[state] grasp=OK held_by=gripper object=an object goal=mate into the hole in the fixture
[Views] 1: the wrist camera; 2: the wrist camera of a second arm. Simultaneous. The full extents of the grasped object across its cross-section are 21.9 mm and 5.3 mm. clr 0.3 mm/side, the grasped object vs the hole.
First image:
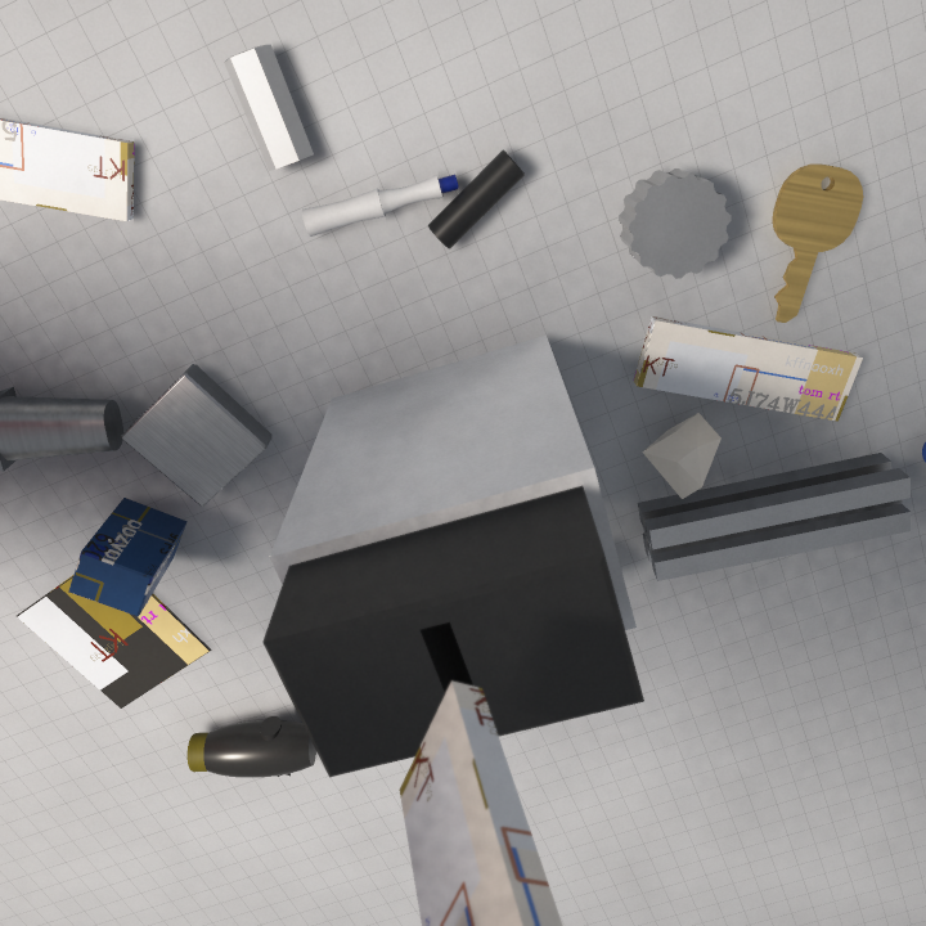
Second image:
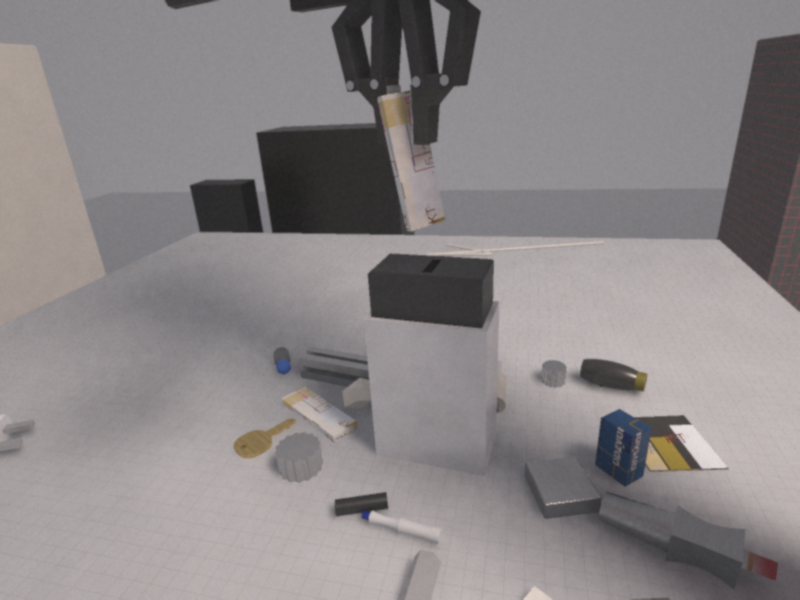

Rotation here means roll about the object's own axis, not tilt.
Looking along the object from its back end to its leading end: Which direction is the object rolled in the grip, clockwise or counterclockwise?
Clockwise

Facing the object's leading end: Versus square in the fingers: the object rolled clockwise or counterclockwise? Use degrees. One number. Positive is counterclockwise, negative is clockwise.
+27

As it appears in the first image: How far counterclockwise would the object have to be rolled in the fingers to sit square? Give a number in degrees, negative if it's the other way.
+27

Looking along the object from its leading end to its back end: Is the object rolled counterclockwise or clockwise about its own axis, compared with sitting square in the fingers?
Counterclockwise
